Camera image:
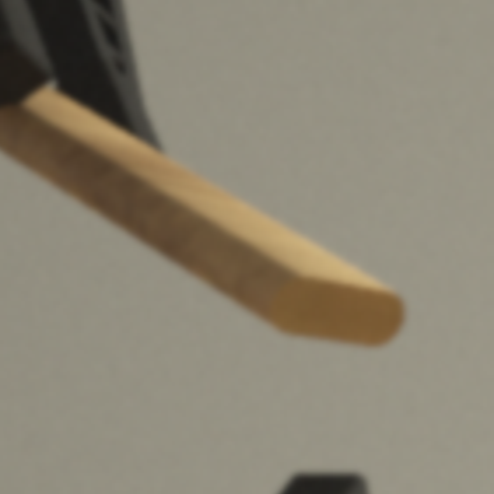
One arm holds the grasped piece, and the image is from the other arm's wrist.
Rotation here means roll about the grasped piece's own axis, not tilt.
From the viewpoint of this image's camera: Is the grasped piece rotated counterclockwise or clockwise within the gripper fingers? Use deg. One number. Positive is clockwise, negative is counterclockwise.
-26

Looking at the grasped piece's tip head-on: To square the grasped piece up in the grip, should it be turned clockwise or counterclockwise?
Clockwise

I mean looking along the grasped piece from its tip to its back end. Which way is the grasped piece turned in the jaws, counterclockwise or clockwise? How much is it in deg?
Counterclockwise, 26°

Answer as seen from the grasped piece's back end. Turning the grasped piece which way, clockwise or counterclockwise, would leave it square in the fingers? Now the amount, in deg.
Counterclockwise, 26°

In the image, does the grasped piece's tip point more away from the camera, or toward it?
Toward
